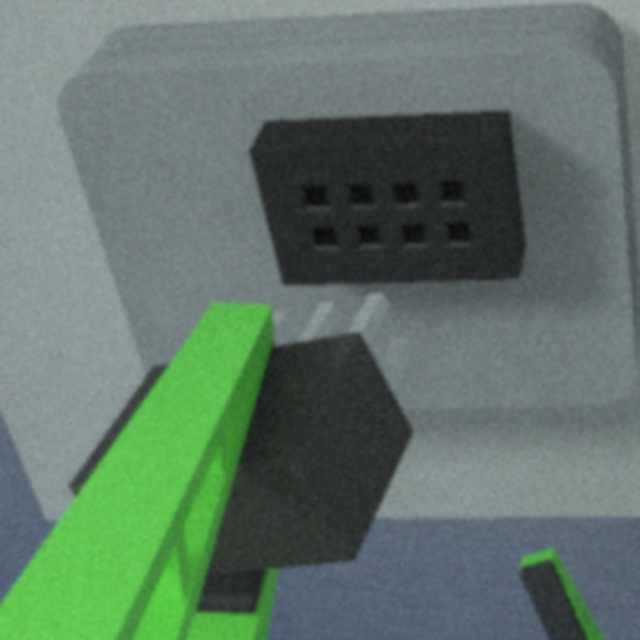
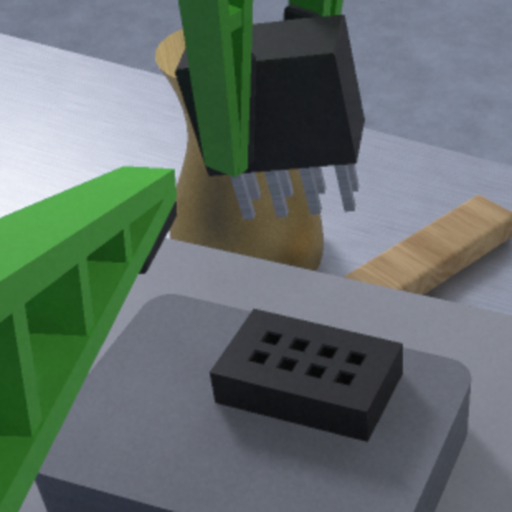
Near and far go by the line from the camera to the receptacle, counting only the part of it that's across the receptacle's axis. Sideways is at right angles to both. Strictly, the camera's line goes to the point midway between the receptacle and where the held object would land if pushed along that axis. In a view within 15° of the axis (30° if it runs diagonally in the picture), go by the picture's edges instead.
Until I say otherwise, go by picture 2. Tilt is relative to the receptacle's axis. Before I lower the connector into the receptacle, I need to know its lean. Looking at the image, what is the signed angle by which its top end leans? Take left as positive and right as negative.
9°

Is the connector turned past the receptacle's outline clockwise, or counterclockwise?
counterclockwise

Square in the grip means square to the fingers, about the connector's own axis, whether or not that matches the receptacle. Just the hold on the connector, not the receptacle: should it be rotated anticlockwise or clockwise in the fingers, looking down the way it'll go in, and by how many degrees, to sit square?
Clockwise, 22°

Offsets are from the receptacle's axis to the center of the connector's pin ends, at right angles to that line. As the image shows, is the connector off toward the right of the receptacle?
Yes

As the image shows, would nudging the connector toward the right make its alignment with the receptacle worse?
Yes

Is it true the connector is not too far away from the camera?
No

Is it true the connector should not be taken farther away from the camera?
Yes

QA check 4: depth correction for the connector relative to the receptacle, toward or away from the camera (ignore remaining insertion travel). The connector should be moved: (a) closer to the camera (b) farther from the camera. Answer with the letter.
a
